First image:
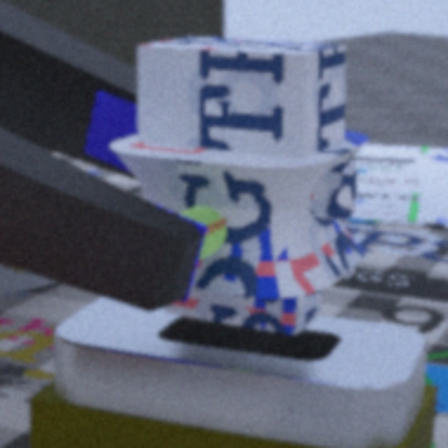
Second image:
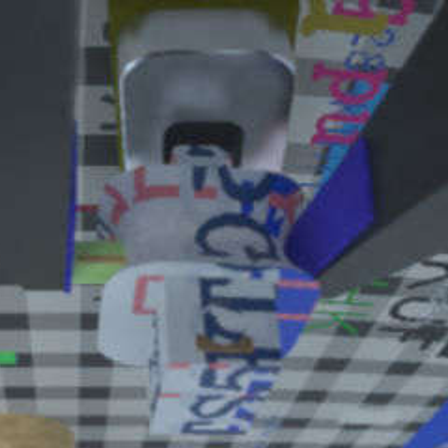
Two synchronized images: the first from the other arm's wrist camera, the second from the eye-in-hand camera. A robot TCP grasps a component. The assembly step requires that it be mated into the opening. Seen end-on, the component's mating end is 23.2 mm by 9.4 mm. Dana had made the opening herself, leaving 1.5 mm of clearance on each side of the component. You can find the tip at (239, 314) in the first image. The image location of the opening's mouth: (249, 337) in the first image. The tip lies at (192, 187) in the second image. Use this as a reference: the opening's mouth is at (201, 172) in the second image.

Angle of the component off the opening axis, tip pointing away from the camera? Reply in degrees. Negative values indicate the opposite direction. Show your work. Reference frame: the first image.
If it were straight, the component would be seen about 71° from end-on
It's seen about 71° from end-on
Its rear end leans 71 - 71 = 0°
=> 0

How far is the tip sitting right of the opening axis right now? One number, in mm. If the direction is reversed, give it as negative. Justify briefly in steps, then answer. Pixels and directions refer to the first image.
Tip at (239, 314), opening at (249, 337)
Gap along the axis ≈ 4.1 mm
Pushed straight in, it lands at (238, 340)
Its miss has a component of 10.2 px left
Scale that way ≈ 6.57 px/mm
Offset = 10.2 / 6.57 = 1.6 mm
=> -1.6

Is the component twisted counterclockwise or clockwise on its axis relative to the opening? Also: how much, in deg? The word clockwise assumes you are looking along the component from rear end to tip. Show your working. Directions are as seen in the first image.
Across its tip, its midline runs from (175, 303) to (307, 325)
Matched to the opening, that would run from (172, 306) to (310, 323)
So it's rolled about 6° clockwise
=> 6 deg clockwise

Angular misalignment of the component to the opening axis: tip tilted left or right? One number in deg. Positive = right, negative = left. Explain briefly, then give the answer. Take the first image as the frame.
Tip at (239, 314)
30 mm back along its center line: (242, 117)
If it were straight, that would be at (244, 117)
The difference has a component of 1.4 px left
At about 6.9 px/mm, that's 1.4 / 6.9 = 0.2 mm
Its rear end leans asin(0.2 / 30) = 0° that way
=> 0

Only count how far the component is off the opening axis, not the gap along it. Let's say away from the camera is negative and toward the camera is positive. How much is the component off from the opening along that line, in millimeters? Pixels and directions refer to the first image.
+1.5 mm

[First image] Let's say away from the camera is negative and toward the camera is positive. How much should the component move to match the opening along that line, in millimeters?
-1.5 mm

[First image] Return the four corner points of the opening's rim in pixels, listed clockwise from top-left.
(154, 338), (184, 313), (342, 335), (320, 362)

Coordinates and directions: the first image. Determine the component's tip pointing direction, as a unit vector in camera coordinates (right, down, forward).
[0.02, 0.98, 0.18]

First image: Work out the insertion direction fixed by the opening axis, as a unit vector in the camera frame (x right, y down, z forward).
[0.01, 0.98, 0.18]

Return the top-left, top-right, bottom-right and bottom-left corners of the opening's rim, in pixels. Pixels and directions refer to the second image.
(165, 124), (242, 123), (231, 215), (165, 216)

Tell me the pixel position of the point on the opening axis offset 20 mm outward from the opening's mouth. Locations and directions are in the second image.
(210, 268)

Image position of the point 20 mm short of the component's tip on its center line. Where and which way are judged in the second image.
(201, 285)

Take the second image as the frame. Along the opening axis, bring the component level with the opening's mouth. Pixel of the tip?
(191, 169)

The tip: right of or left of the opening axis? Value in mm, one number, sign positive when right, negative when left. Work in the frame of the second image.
-1.8

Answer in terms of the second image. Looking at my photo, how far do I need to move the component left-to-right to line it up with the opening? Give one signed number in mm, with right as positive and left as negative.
+1.8 mm
